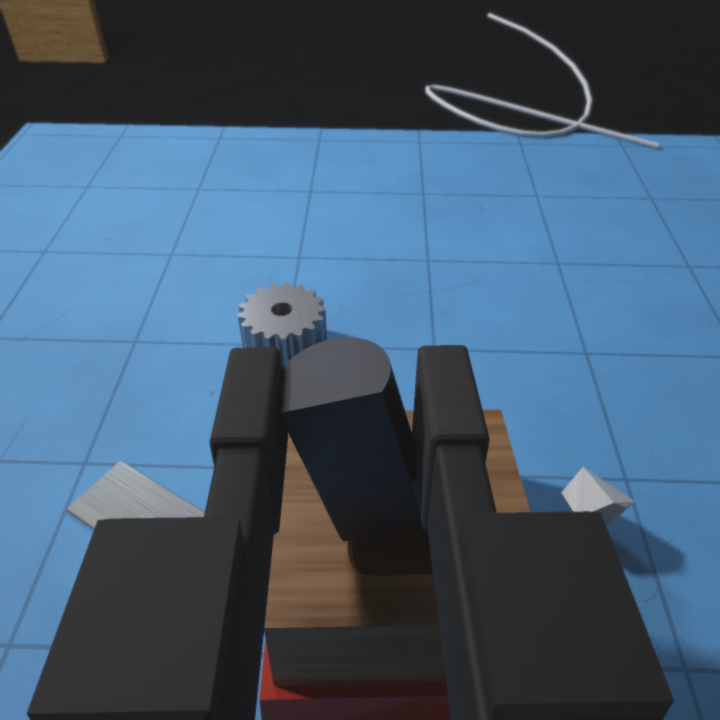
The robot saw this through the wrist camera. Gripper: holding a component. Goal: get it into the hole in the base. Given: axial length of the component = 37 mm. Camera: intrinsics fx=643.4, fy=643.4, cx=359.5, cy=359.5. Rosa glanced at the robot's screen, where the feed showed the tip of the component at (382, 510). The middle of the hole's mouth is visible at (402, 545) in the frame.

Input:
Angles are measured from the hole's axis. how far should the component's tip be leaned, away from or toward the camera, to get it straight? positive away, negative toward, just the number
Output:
-4°
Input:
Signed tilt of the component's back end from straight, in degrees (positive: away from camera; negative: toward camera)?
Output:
-4°
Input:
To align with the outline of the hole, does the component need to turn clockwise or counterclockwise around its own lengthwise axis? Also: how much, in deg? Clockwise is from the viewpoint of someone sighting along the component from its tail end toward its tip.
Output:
0°
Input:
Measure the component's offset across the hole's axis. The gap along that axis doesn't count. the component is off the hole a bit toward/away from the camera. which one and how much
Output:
away, 3.2 mm
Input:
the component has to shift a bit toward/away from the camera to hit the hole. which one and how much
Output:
toward, 3.2 mm
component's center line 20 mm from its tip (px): (356, 444)
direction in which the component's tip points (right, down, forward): [0.25, 0.73, 0.63]
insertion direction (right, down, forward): [0.00, 0.79, 0.62]
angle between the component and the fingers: 88°
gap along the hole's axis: 6.6 mm
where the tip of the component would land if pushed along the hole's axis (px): (382, 530)
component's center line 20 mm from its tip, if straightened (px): (385, 438)
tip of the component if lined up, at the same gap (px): (404, 524)
